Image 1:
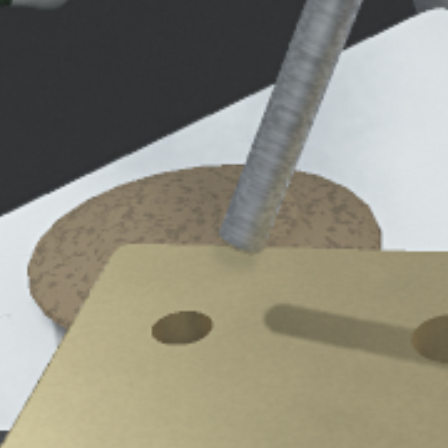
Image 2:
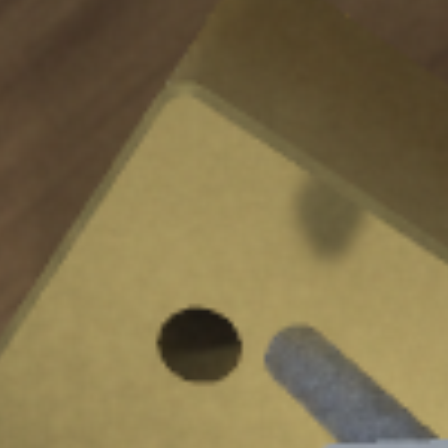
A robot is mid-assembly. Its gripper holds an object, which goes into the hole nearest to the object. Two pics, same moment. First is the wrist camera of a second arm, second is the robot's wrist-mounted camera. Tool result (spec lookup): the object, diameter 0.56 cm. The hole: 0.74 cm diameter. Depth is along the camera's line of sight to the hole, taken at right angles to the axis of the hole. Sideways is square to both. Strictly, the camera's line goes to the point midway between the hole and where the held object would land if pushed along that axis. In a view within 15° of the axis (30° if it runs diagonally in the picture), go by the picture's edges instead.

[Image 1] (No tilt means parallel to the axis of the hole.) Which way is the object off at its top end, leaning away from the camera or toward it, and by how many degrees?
Away from the camera, 9.0°
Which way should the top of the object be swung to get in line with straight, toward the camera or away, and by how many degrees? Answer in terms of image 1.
Toward the camera, 9.0°
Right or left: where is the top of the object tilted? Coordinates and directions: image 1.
right
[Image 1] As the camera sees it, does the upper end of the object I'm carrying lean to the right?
Yes
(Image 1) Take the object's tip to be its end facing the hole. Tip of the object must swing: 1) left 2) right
2
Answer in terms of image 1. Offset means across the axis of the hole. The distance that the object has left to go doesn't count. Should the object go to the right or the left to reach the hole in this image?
The left
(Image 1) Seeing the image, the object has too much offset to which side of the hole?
The right
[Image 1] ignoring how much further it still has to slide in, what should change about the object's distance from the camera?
make it closer
